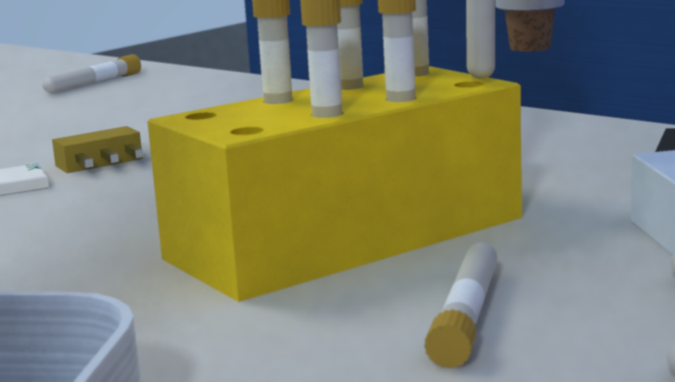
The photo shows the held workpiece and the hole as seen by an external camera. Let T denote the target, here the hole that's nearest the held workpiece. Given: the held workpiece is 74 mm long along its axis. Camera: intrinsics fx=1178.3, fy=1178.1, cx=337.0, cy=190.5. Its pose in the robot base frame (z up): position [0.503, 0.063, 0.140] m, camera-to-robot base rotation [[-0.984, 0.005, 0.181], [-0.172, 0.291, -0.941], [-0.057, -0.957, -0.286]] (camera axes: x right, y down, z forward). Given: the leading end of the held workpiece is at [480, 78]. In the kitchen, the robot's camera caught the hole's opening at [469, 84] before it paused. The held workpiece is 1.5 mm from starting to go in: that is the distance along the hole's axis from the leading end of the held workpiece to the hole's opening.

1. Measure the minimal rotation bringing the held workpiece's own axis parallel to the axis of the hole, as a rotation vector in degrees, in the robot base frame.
[-2, 1, 0]
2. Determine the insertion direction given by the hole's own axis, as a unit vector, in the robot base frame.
[0.00, 0.00, -1.00]
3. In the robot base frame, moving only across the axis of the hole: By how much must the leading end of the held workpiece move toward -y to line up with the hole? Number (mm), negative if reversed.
-2.4
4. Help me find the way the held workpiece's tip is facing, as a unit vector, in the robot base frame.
[0.02, 0.04, -1.00]
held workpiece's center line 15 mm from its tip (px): [480, 37]
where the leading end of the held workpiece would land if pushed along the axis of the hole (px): [481, 82]
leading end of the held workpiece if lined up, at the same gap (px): [468, 80]
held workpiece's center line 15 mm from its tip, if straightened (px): [480, 37]
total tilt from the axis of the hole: 2°
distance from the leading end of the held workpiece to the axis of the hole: 4.8 mm
